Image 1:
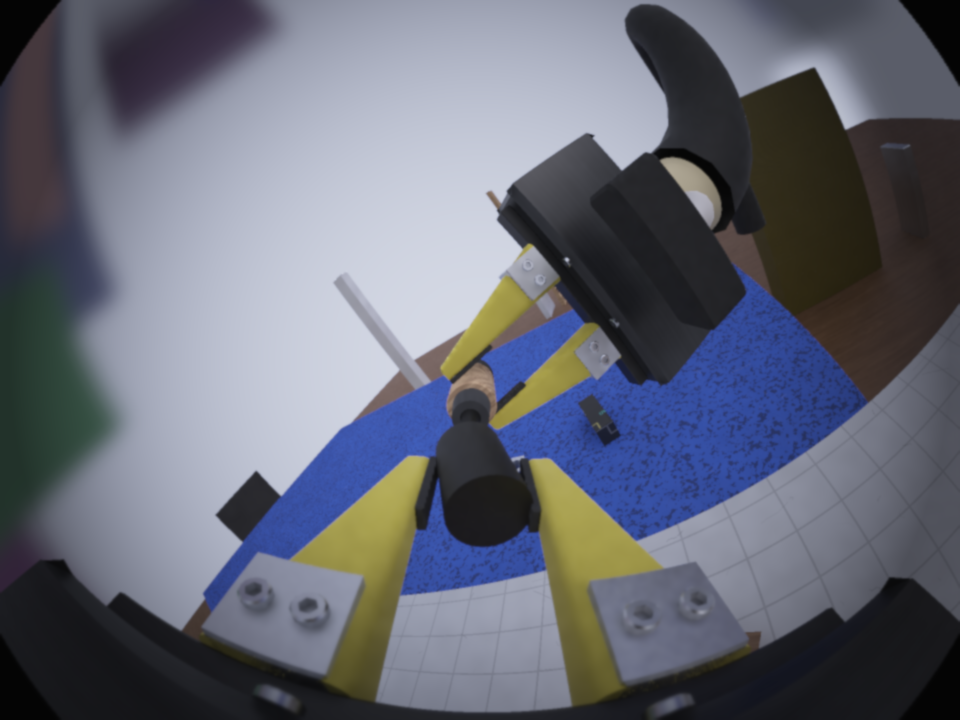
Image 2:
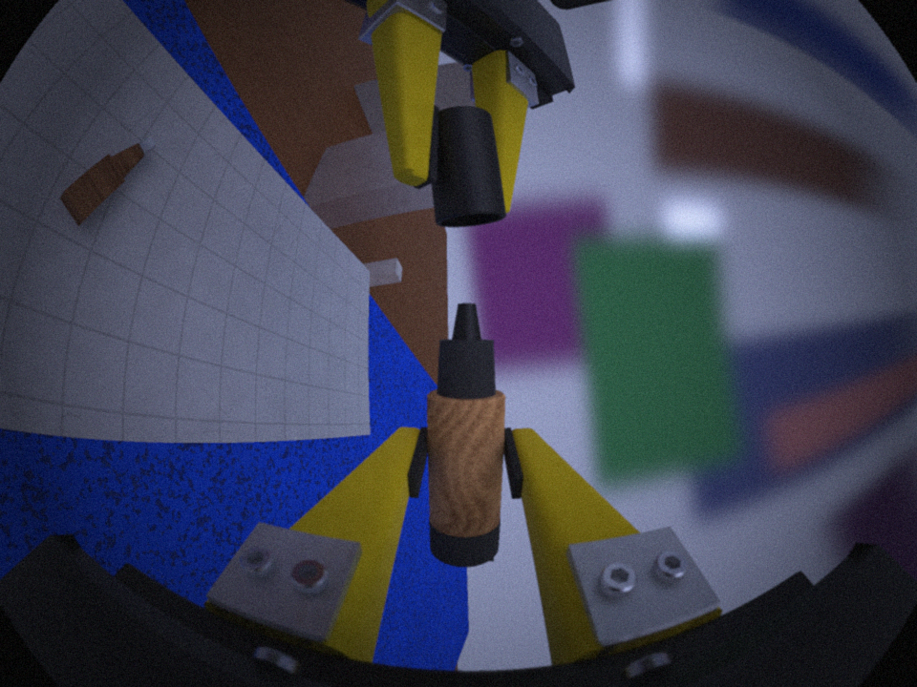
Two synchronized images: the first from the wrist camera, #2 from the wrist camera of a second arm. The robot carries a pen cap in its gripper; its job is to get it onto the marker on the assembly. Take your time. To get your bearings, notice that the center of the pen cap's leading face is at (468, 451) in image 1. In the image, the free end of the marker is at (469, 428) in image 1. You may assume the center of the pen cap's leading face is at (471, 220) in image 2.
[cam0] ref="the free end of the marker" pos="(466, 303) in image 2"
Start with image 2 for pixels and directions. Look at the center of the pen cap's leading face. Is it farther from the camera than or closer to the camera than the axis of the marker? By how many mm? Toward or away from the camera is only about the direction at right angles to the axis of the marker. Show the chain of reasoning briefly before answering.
Image 2: leading end at (471, 220), marker at (466, 303)
Image 1: leading end at (468, 451), marker at (469, 428)
Let g be the gap along the axis, d the offset away from image 2's camera, and s the offset to the right in image 2
s ≈ 1.1 mm
In image 2 it looks 21.8 mm out along the axis: 1.0 g - 0.08 d = 21.8
In image 1 it looks 6.5 mm out along the axis: 0.39 g + 0.67 d - 0.63 s = 6.5
Solving: g = 21.7 mm, d = -1.9 mm
=> Closer, 1.9 mm
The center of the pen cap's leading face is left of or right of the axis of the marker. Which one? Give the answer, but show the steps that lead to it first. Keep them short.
Leading end at (471, 220), marker at (466, 303)
Gap along the axis ≈ 21.7 mm
Pushed straight on, it lands at (471, 303)
Its miss has a component of 4.2 px right
Scale that way ≈ 3.96 px/mm
Offset = 4.2 / 3.96 = 1.1 mm
=> Right
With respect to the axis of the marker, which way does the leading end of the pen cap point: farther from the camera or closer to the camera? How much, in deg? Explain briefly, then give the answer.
Leading end at (471, 220)
20 mm back along its center line: (462, 151)
If it were straight, that would be at (470, 155)
The difference has a component of 5.1 px closer to the camera
At about 1.8 px/mm, that's 5.1 / 1.8 = 2.8 mm
Its back end leans asin(2.8 / 20) = 8° that way, so its leading end points farther from the camera
=> Farther, 8°
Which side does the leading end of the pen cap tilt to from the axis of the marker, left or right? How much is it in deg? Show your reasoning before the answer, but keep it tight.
Leading end at (471, 220)
20 mm back along its center line: (462, 151)
If it were straight, that would be at (470, 155)
The difference has a component of 8.2 px left
At about 3.7 px/mm, that's 8.2 / 3.7 = 2.2 mm
Its back end leans asin(2.2 / 20) = 6° that way, so its leading end points right
=> Right, 6°
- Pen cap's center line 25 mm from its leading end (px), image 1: (485, 502)
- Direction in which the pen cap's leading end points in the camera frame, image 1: [-0.17, -0.18, 0.97]
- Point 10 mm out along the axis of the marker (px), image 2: (466, 265)
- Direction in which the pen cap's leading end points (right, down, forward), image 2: [0.11, 0.98, 0.18]
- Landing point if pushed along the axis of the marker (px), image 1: (471, 423)
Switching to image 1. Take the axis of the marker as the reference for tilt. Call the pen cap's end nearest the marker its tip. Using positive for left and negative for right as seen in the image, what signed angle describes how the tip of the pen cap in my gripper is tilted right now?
10°
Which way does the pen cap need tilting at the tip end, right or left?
Right
